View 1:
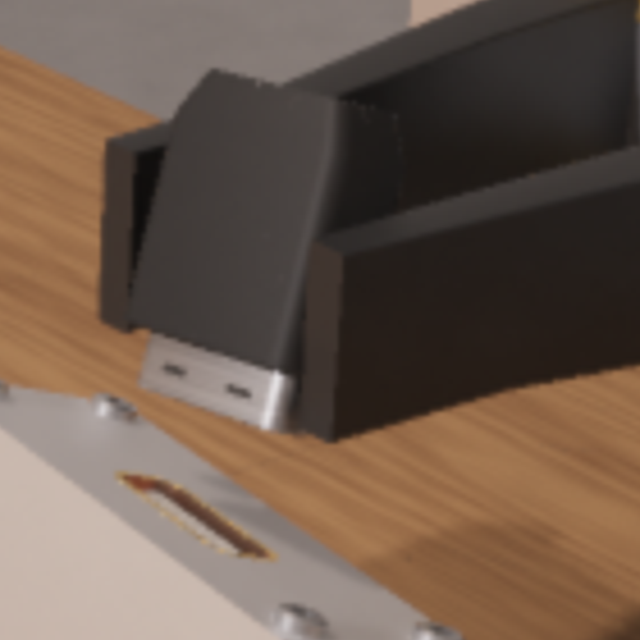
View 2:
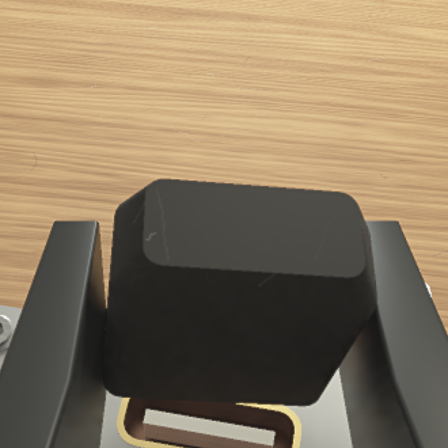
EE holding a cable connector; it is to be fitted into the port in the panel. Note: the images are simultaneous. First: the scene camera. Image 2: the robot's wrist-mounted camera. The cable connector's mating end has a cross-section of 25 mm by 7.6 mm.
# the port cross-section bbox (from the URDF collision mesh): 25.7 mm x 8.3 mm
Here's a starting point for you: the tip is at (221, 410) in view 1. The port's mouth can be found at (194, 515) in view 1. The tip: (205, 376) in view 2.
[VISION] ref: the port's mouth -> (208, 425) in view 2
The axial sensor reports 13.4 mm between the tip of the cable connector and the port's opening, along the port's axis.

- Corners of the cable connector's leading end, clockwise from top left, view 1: (128, 383), (172, 389), (317, 438), (273, 433)
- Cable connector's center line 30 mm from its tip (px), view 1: (283, 164)
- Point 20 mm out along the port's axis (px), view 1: (248, 359)
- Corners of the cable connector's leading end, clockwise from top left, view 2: (117, 346), (291, 356), (294, 406), (114, 397)
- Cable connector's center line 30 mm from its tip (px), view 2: (240, 270)
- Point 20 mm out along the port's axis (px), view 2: (208, 368)
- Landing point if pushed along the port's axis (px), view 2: (206, 413)
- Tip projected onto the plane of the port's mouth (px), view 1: (185, 515)

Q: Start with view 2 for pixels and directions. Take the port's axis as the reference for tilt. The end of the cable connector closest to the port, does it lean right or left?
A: It leans left.

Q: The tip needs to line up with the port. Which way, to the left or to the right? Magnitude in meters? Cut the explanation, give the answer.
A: Right, 0.0003 m

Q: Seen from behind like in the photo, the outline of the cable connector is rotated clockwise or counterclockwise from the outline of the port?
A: counterclockwise

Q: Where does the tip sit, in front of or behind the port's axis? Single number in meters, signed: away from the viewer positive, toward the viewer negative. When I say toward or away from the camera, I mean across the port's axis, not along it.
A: +0.0018

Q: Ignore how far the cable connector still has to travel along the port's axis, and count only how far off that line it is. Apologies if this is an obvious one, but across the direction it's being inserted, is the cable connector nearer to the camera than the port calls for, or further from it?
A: further

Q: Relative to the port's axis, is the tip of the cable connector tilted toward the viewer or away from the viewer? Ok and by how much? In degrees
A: Away, 1°

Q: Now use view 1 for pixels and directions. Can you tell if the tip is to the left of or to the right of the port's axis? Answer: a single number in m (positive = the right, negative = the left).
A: -0.0010

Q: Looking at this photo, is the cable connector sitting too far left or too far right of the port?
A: It's sitting too far left.
